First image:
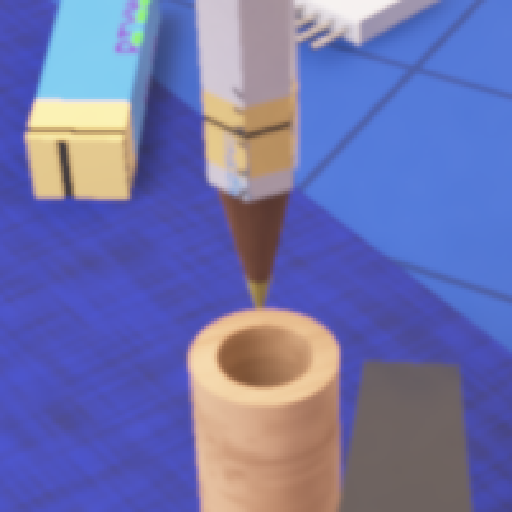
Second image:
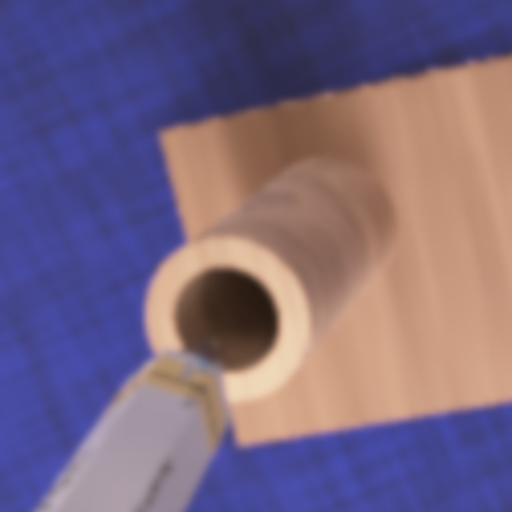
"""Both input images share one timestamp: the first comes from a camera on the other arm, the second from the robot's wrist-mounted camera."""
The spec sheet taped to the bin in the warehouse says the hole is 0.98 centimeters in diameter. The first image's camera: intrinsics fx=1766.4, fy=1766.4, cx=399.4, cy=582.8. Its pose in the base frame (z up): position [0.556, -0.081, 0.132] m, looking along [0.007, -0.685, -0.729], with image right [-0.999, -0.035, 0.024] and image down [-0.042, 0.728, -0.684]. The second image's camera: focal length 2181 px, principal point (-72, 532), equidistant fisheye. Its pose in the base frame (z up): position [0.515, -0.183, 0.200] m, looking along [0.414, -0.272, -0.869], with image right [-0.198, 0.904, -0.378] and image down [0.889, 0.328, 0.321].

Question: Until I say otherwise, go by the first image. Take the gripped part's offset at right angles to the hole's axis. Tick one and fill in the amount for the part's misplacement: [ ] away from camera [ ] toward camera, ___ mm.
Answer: Toward camera, 0.7 mm
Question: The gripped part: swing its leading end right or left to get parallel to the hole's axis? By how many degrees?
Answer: 0 deg
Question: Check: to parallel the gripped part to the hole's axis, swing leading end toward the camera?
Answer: Yes
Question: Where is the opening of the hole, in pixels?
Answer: (264, 356)
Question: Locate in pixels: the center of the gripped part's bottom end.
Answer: (259, 306)
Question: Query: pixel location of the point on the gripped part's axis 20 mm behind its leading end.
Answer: (252, 139)
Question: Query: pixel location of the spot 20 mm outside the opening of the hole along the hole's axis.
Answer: (257, 185)
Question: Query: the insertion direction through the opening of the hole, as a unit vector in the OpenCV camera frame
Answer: [-0.02, 0.68, 0.73]
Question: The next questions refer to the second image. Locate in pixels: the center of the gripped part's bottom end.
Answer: (214, 343)
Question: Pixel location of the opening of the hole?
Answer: (226, 320)
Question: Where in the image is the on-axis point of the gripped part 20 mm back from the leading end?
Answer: (172, 411)
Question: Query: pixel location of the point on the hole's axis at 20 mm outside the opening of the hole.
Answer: (163, 378)
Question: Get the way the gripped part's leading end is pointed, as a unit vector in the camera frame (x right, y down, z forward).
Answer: [0.28, -0.34, 0.90]
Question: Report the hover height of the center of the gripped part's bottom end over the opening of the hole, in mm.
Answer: 6.7 mm
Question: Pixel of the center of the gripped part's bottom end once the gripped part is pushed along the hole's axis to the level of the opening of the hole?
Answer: (233, 324)
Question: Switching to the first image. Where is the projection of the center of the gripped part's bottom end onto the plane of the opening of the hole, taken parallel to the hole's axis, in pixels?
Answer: (262, 360)
